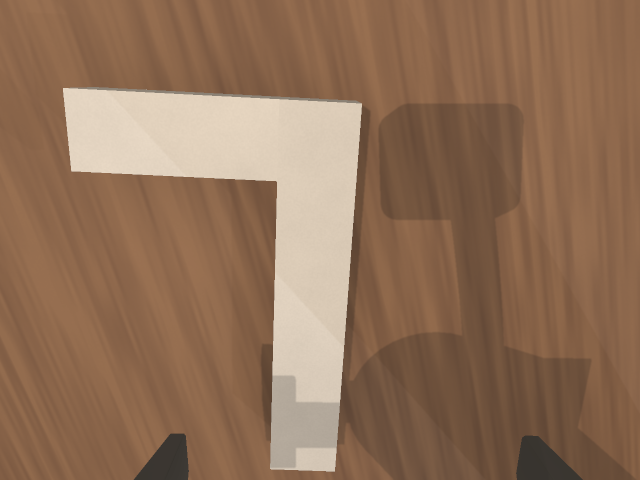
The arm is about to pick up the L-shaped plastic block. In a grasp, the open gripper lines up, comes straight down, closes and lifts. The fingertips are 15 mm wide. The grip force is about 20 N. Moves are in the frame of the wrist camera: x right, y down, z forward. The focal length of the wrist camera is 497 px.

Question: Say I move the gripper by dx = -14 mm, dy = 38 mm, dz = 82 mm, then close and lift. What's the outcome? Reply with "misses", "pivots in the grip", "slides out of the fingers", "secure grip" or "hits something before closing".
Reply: secure grip

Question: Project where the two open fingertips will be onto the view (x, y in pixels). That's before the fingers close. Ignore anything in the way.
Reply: [205, 459] and [413, 460]

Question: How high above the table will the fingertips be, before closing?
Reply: 14 mm
